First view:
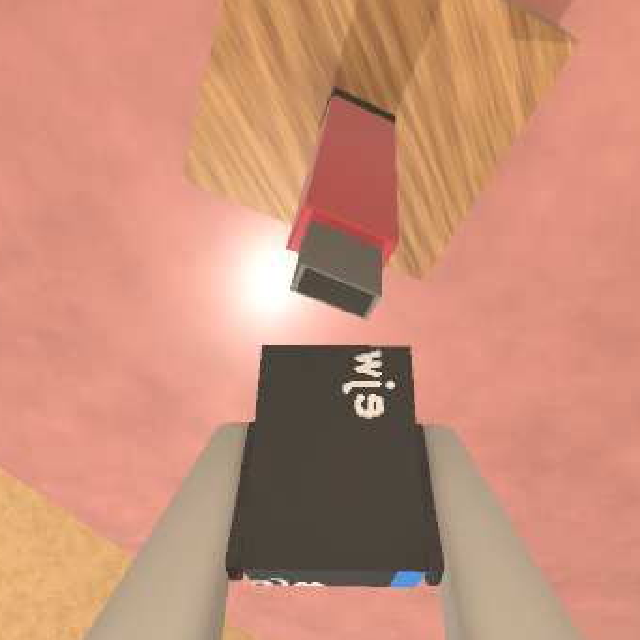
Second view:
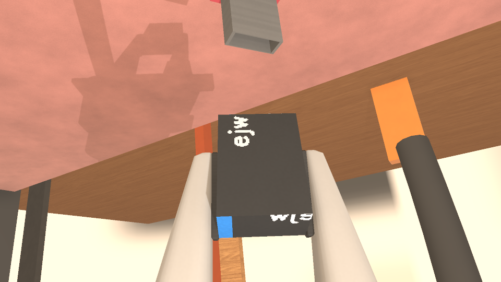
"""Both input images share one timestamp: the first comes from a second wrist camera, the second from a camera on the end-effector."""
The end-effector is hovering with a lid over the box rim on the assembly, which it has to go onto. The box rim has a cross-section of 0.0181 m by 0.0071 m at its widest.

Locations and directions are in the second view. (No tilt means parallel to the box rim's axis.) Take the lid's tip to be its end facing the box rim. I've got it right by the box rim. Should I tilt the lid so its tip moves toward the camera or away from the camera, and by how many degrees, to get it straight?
Tip toward the camera, 17°
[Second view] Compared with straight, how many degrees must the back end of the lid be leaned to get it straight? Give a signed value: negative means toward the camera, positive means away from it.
+17°
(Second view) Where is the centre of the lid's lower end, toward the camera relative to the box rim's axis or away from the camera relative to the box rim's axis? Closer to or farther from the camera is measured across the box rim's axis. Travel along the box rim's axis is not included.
Away
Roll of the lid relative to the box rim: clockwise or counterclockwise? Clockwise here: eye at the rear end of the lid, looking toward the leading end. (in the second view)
Counterclockwise
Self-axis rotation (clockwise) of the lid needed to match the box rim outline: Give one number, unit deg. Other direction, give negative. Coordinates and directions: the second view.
23
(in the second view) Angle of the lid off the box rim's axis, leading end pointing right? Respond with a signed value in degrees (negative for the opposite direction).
2
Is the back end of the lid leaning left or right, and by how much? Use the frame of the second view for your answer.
Left, 2°
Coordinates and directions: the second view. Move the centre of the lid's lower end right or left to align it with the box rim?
Right
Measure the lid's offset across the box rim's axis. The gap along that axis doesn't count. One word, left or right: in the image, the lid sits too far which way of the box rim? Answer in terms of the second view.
left
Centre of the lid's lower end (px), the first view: (335, 364)
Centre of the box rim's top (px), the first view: (335, 293)
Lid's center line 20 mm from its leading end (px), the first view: (334, 481)
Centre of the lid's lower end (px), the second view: (256, 126)
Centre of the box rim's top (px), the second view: (254, 43)
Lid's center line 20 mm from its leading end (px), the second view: (260, 181)
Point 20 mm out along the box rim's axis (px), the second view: (261, 96)
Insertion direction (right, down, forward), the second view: [-0.10, -0.93, 0.37]
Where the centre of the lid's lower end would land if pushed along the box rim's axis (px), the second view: (247, 52)
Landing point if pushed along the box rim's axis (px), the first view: (345, 274)
